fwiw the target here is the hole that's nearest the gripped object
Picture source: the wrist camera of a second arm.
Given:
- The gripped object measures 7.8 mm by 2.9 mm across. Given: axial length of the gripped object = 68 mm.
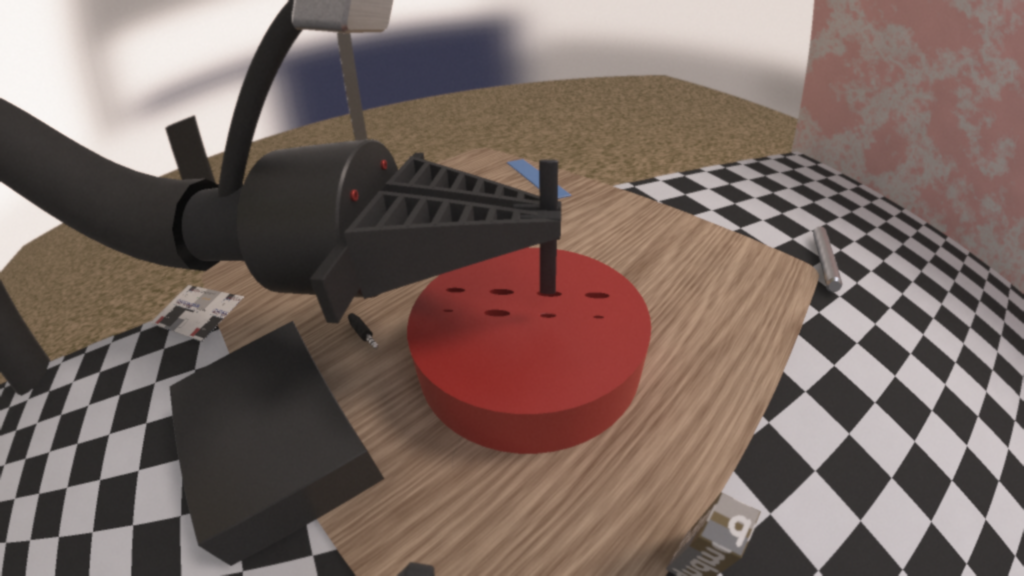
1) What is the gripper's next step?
It's lined up and straight, so push it straight in.
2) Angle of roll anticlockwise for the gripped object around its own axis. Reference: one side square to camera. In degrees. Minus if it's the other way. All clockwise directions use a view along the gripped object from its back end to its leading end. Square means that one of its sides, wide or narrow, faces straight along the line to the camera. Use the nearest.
-2
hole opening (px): [547, 315]
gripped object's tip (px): [547, 292]
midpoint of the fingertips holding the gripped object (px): [561, 220]
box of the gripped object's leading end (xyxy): [539, 291, 555, 294]
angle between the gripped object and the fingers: 90°
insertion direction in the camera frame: [0.04, 0.79, 0.61]
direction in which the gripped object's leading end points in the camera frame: [0.04, 0.79, 0.61]
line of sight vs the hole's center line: 49°
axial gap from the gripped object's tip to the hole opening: 14 mm
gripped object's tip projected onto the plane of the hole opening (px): [547, 315]
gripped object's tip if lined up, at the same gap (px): [547, 292]
